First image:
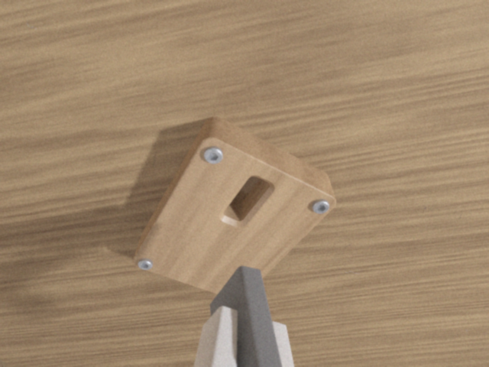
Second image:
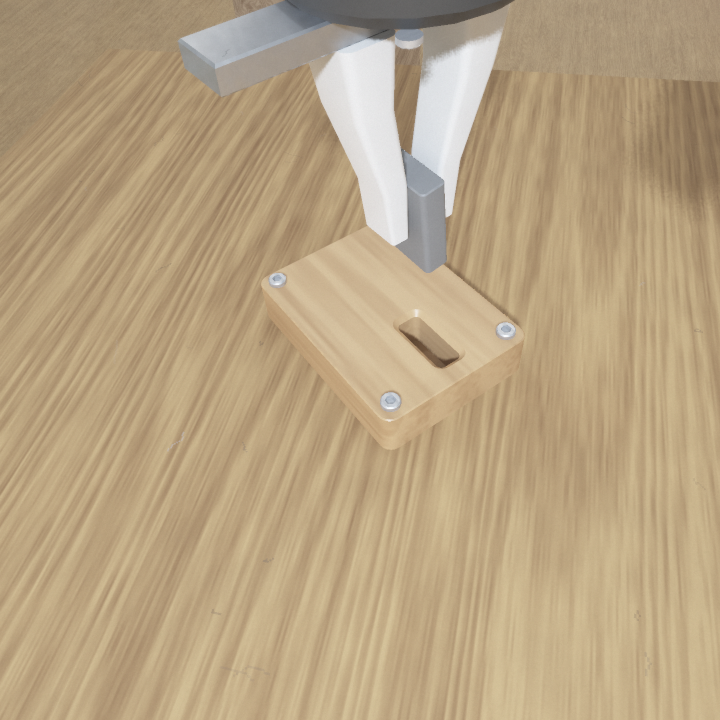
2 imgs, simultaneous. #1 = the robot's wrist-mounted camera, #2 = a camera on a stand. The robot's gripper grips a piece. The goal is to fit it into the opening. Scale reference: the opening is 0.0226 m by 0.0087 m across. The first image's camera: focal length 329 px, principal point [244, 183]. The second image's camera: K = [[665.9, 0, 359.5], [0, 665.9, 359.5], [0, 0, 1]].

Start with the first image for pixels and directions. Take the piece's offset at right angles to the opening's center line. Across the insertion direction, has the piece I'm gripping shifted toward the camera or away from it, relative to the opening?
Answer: It has shifted away from the camera.

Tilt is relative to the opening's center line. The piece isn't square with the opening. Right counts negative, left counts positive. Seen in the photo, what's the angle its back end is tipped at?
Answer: -9°

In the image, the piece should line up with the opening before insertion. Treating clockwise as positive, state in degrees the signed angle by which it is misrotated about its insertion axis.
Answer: -2°

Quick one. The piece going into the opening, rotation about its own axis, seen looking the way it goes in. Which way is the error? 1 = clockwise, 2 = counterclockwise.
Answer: 2

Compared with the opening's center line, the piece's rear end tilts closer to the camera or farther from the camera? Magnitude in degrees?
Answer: 0 degrees

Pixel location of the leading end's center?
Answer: [234, 287]

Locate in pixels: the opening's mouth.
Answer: [245, 202]

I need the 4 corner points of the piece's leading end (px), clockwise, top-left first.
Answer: [239, 263], [262, 269], [229, 308], [208, 305]

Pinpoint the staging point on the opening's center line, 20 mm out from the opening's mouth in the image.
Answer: [246, 243]

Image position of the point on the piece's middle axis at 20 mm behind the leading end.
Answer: [243, 353]

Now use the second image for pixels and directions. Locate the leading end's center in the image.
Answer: [413, 246]

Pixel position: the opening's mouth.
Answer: [428, 337]

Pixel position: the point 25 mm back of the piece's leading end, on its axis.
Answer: [407, 180]

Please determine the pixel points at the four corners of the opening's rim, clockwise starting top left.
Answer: [395, 323], [417, 311], [462, 352], [440, 366]

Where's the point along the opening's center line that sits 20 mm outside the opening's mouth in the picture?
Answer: [429, 292]

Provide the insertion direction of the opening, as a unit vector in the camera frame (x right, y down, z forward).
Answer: [0.06, 0.64, 0.77]

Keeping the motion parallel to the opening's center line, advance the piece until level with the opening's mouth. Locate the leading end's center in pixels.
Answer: [413, 324]

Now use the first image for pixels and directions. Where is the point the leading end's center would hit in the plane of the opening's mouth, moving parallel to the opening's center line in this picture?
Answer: [236, 215]
